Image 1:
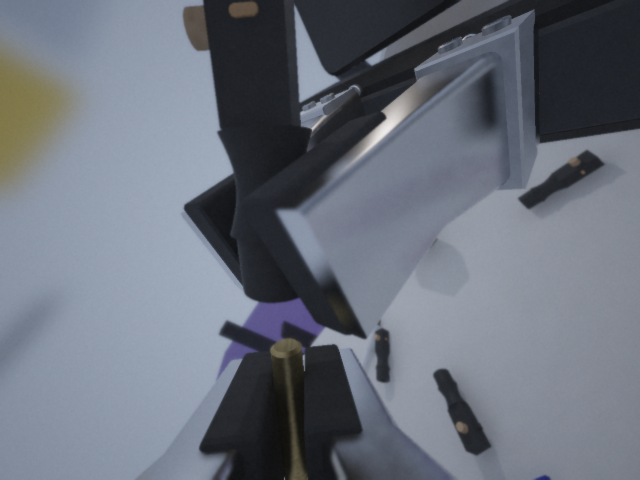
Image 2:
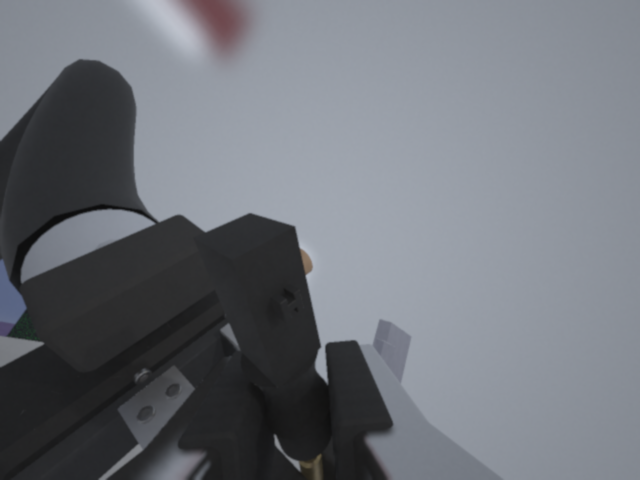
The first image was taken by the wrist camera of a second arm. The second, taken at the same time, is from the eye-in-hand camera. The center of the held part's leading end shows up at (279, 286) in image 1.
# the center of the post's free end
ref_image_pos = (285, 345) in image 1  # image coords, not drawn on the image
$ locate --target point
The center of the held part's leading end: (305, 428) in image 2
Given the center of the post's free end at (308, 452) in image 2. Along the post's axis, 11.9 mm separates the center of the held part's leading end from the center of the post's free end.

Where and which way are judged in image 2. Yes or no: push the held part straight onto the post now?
No. Tilt the held part's back end 5° right and 4° towards the camera, pivoting on its leading end. Then slide it straight on.
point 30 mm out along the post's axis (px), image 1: (270, 189)
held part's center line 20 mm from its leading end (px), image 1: (269, 177)
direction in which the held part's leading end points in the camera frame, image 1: [0.04, 0.96, 0.27]
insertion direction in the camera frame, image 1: [0.07, 0.98, 0.16]
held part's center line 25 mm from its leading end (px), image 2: (282, 357)
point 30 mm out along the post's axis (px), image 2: (298, 383)
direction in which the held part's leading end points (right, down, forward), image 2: [0.16, 0.88, 0.45]
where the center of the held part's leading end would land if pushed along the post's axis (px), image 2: (309, 451)
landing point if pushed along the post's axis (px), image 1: (285, 345)
